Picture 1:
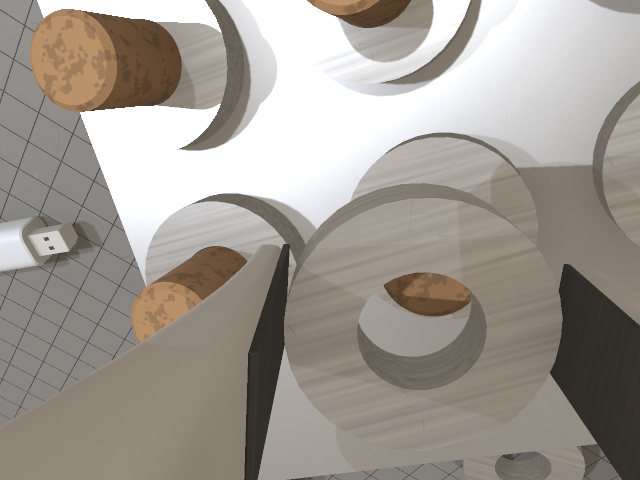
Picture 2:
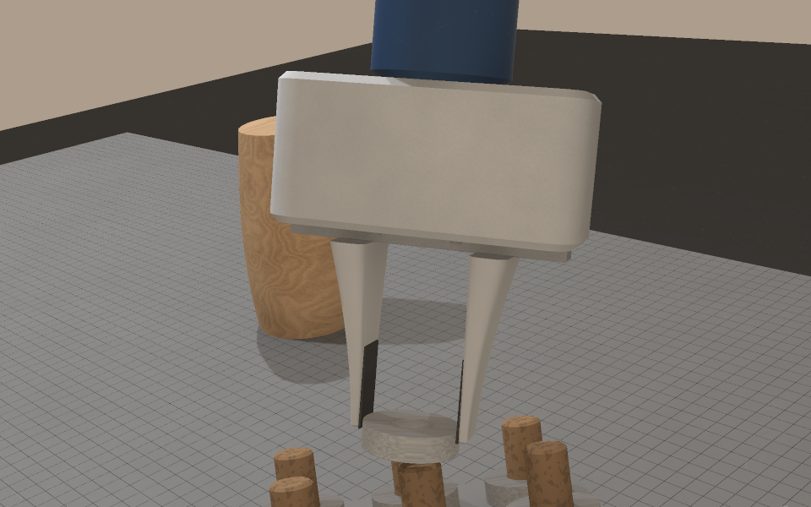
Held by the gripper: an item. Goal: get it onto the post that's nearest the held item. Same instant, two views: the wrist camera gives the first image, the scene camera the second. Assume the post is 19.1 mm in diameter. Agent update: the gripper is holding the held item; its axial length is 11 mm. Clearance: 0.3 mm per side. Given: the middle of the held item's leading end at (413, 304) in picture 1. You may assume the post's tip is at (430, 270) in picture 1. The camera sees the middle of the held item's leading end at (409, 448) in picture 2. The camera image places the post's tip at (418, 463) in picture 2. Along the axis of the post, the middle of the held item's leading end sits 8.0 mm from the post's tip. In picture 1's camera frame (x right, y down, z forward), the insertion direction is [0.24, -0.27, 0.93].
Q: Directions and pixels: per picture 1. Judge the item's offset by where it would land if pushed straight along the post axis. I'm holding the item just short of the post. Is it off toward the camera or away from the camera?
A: It's off away from the camera.
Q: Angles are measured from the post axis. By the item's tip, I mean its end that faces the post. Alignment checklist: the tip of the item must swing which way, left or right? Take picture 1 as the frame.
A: right
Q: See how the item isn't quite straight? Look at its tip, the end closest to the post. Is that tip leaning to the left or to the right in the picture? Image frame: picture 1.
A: Left
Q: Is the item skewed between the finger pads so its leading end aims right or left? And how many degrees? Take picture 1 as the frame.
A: 0°
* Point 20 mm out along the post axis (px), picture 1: (421, 312)
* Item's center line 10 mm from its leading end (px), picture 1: (420, 330)
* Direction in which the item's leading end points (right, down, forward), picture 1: [0.03, -0.29, 0.96]
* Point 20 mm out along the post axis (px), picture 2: (413, 418)
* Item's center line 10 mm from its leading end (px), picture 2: (411, 425)
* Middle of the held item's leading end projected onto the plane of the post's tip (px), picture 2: (412, 466)
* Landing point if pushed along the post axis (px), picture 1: (417, 288)
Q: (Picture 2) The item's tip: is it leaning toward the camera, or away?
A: away
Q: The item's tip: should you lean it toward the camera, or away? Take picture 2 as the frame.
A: toward
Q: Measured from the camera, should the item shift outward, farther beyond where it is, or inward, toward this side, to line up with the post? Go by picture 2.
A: Outward
